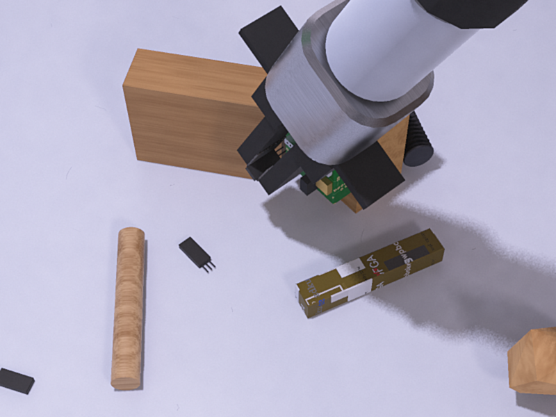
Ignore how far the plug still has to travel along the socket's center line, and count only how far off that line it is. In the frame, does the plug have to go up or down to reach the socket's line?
It has to go up in the frame.

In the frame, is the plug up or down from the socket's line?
It's down from the line in the frame.

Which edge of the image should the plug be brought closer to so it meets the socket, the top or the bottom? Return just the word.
top
